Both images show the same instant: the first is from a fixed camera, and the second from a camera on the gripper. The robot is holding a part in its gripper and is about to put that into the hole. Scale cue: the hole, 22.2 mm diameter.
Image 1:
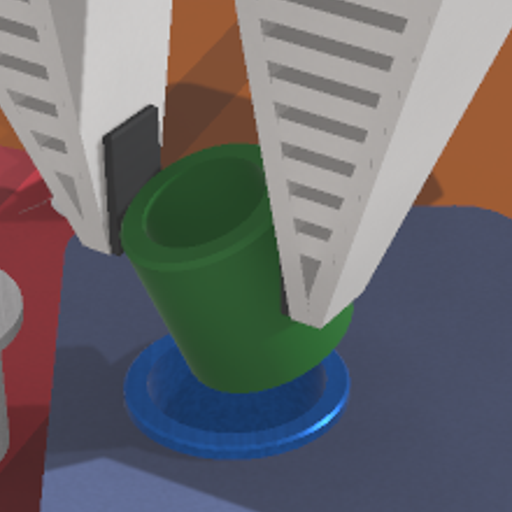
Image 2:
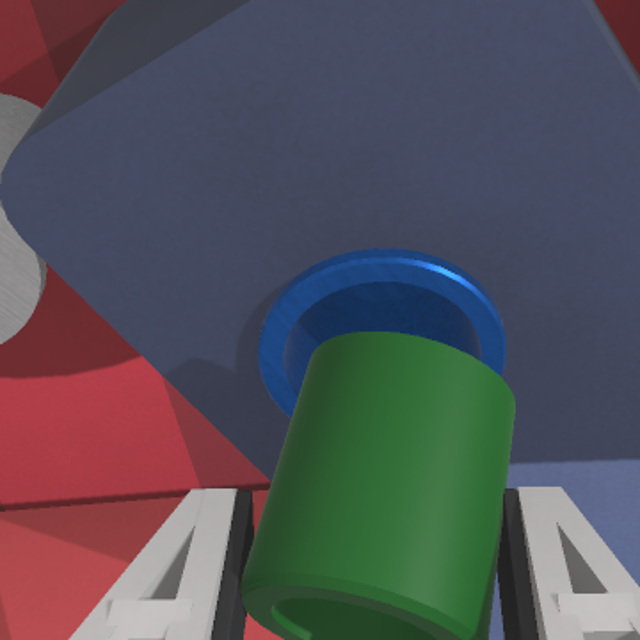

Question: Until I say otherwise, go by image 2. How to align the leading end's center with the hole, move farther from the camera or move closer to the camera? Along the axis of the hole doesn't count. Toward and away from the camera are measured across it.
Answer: farther
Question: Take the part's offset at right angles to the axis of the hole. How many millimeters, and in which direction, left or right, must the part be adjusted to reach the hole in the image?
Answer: 3.0 mm, left
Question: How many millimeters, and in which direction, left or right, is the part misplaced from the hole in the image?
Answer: 3.0 mm, right
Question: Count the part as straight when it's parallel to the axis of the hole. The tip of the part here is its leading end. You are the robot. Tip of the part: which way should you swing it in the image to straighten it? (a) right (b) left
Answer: b
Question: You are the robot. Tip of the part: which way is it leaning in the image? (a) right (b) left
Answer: a
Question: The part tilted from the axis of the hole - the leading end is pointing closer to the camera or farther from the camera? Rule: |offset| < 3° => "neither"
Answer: closer
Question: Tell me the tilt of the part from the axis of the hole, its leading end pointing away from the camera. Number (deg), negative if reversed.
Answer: -17
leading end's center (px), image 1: (269, 327)
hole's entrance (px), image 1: (237, 379)
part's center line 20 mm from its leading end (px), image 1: (207, 209)
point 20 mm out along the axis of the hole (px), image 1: (232, 243)
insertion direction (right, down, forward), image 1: [-0.01, 0.83, 0.56]
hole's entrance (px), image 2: (383, 360)
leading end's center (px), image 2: (410, 389)
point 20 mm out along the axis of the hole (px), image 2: (380, 533)
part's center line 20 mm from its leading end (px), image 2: (362, 617)
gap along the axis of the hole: 7.0 mm
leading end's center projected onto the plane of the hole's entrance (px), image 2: (409, 338)
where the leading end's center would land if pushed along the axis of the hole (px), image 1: (270, 374)
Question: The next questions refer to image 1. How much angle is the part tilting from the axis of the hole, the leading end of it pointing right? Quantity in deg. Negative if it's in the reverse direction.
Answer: +20
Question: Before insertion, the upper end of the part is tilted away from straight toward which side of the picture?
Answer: Left
